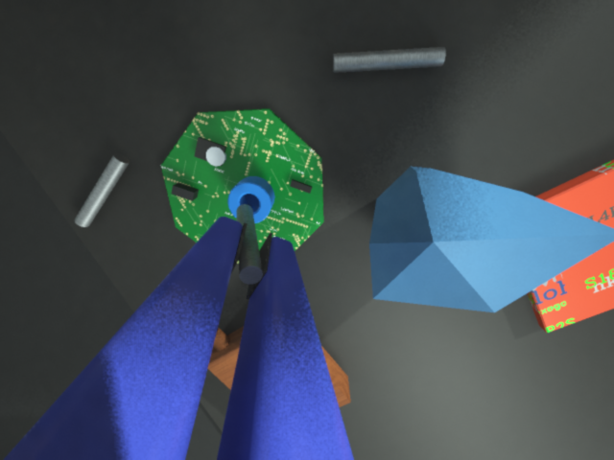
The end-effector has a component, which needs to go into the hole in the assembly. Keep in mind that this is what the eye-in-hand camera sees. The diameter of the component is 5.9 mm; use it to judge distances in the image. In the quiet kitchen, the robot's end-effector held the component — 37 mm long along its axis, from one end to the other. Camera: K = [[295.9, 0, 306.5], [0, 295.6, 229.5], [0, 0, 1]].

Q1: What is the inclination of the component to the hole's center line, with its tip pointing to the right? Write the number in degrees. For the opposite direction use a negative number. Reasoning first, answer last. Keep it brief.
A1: Tip at [244, 211]
30 mm back along its center line: [249, 259]
If it were straight, that would be at [218, 248]
The difference has a component of 28.1 px to the right
At about 3.66 px/mm, that's 28.1 / 3.66 = 7.7 mm
Its tail end leans asin(7.7 / 30) = 15° that way, so its tip points to the left
=> -15
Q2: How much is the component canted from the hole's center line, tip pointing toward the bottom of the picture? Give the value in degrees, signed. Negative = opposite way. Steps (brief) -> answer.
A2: Tip at [244, 211]
30 mm back along its center line: [249, 259]
If it were straight, that would be at [218, 248]
The difference has a component of 12.4 px toward the bottom of the picture
At about 3.31 px/mm, that's 12.4 / 3.31 = 3.7 mm
Its tail end leans asin(3.7 / 30) = 7° that way, so its tip points toward the top of the picture
=> -7
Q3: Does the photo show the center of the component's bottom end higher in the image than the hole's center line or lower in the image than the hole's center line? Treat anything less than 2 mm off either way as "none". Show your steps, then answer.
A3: Tip at [244, 211], hole at [249, 203]
Gap along the axis ≈ 8.1 mm
Pushed straight in, it lands at [249, 204]
Its miss has a component of 1.0 px toward the bottom of the picture
Scale that way ≈ 2.49 px/mm
Offset = 1.0 / 2.49 = 0.4 mm
=> none
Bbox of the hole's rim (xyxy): [239, 194, 259, 213]
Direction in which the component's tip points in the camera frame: [-0.22, -0.49, 0.84]
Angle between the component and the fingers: 16°
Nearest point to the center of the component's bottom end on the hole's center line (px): [244, 210]
